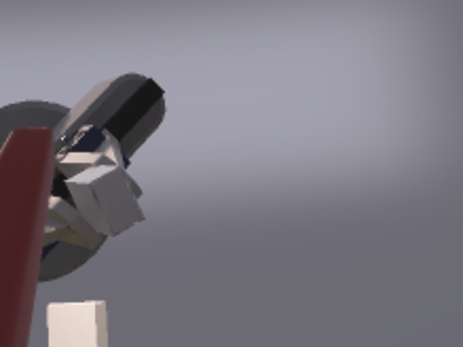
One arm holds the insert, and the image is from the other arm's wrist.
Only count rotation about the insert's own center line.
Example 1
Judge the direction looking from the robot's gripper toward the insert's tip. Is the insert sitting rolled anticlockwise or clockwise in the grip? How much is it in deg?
anticlockwise, 18.8°
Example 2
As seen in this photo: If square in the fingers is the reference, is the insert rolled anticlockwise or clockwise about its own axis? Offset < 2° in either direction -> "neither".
clockwise
